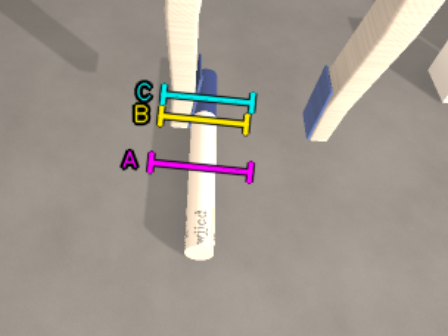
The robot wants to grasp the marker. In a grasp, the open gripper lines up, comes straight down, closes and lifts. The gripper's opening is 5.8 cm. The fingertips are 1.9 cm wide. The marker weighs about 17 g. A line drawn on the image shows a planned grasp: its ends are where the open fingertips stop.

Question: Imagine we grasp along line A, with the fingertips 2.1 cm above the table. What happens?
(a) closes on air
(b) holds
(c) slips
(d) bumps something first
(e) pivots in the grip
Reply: a
